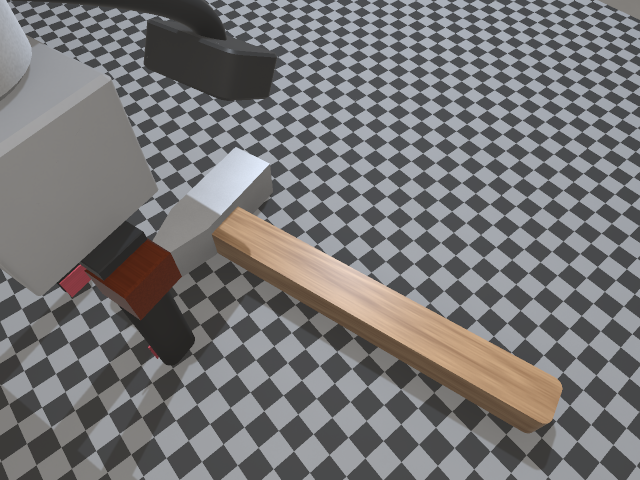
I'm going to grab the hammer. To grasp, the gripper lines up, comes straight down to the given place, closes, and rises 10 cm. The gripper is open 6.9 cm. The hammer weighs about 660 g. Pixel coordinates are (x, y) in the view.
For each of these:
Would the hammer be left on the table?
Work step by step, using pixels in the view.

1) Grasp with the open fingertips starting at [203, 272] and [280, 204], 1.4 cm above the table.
Way in: clear.
The fingers overlap it by 0.8 cm from their tips.
Width at the pads: 2.8 cm
Once gripped, the pads press on it head-on.
Weight: about 660 g
Center of mass: [228, 222], 1.6 cm horizontally from the middle of where it's gripped
The pads can hold that.
Answer: No.
